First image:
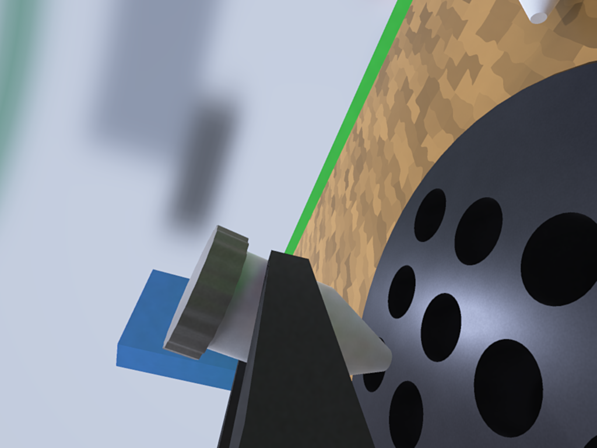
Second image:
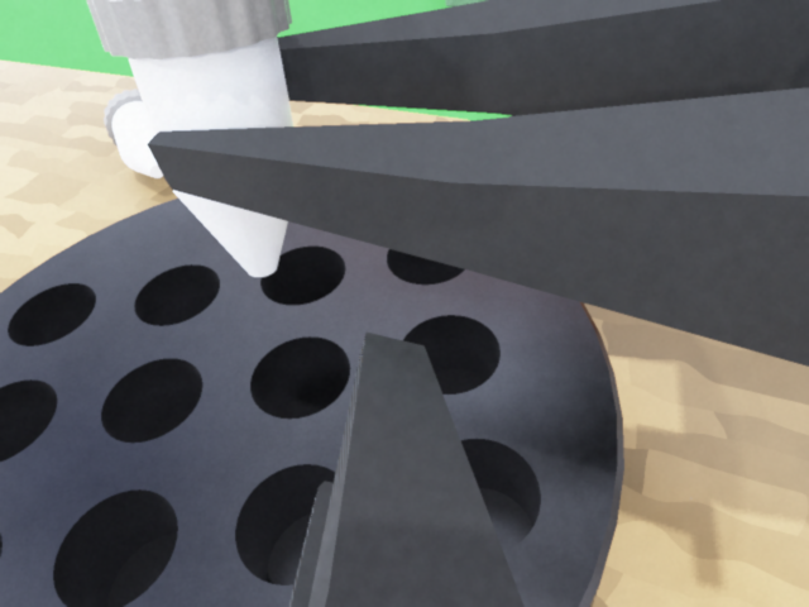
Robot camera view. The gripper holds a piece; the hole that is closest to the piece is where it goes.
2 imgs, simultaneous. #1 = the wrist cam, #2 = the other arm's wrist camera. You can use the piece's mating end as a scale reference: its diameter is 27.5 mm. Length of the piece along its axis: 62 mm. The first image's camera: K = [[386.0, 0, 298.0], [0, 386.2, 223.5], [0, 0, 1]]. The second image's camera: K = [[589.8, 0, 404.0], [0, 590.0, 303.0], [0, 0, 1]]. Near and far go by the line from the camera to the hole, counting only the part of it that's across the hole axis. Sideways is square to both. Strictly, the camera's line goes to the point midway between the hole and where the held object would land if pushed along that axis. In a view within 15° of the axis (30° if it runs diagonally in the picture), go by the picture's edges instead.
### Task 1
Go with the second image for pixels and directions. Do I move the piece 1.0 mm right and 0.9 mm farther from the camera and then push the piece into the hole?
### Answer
Not yet. That move goes the wrong way. Swing the piece's tail end 6 degrees left and 7 degrees closer to the camera, pivoting on its tip. Shift the piece 1.0 mm left and 0.9 mm farther from the camera. Then push it straight in.
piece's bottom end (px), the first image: [385, 359]
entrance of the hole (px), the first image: [504, 385]
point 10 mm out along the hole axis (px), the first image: [477, 379]
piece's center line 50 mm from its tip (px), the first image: [232, 300]
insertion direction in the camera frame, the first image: [0.94, 0.28, 0.17]
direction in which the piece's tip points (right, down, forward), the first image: [0.88, 0.41, 0.24]
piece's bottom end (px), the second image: [262, 268]
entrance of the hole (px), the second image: [300, 375]
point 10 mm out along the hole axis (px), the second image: [291, 354]
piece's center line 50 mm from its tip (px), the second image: [205, 50]
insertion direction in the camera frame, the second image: [0.11, 0.69, 0.71]
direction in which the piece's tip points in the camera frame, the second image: [0.07, 0.79, 0.60]
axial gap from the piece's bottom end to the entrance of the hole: 43.0 mm
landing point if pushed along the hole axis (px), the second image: [304, 376]
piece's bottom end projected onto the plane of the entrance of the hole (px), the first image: [506, 389]
